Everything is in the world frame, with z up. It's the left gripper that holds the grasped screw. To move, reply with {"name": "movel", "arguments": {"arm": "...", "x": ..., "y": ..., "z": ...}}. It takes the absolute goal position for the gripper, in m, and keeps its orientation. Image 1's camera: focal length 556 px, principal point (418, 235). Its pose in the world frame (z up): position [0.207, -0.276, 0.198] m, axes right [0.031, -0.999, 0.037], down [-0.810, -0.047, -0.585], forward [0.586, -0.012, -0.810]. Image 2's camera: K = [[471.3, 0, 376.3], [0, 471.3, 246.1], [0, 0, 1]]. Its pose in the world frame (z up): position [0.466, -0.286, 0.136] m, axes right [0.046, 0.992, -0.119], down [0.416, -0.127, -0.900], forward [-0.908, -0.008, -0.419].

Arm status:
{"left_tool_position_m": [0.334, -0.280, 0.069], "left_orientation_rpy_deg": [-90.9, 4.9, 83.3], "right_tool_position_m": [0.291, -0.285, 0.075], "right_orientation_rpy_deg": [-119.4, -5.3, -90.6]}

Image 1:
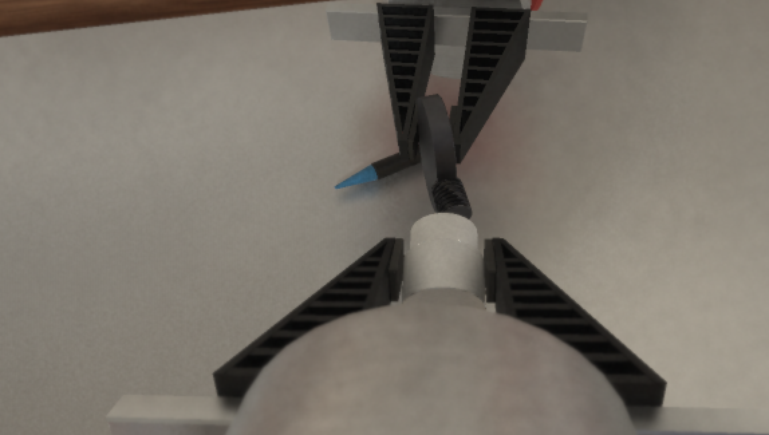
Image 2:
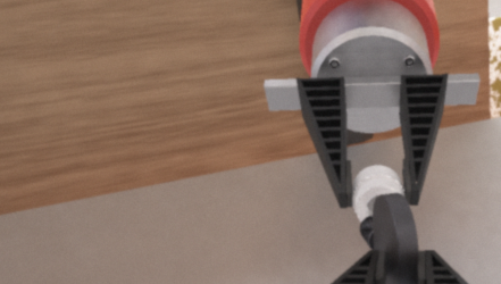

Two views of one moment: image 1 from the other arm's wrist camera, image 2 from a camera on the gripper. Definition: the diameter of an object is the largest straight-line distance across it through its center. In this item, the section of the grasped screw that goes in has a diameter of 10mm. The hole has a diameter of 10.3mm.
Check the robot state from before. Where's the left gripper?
[0.334, -0.280, 0.069]
